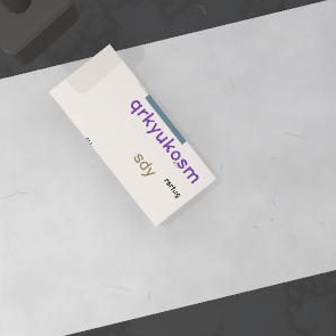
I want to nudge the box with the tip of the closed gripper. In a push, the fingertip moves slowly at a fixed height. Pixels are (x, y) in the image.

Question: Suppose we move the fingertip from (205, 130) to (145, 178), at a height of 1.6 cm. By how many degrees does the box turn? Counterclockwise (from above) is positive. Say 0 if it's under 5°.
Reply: -39
